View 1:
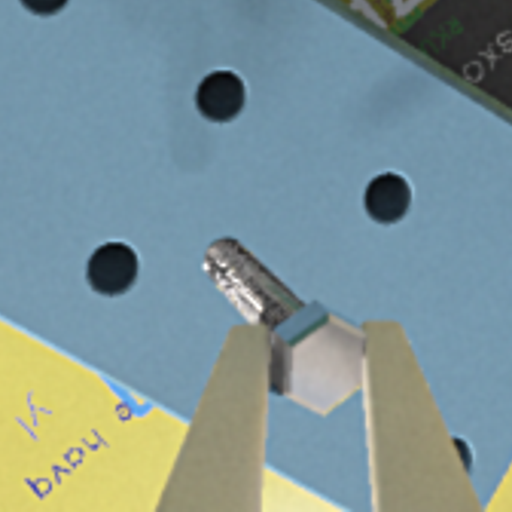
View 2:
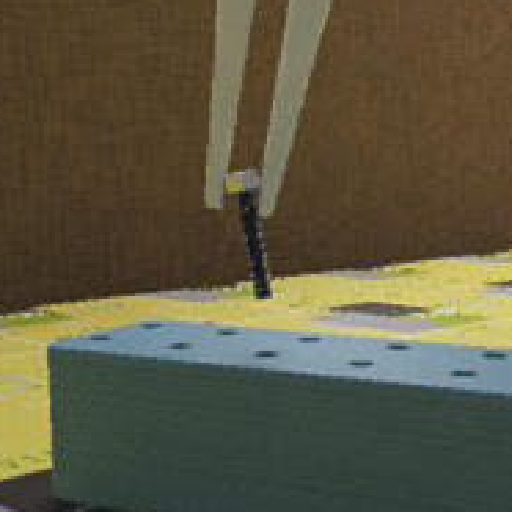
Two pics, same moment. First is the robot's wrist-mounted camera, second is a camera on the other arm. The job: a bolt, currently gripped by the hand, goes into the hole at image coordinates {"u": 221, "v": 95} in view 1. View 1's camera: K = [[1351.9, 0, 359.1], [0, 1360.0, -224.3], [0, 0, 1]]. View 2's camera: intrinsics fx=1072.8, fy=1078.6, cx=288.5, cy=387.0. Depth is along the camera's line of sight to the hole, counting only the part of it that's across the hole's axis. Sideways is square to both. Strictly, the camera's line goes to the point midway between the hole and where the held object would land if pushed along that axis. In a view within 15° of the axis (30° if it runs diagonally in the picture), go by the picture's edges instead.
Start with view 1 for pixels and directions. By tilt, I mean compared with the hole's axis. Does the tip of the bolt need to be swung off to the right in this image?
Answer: Yes.
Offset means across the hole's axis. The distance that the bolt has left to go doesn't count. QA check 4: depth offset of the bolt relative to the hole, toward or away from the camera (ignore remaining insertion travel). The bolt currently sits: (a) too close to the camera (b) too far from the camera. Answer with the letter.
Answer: b
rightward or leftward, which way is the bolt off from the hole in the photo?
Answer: leftward
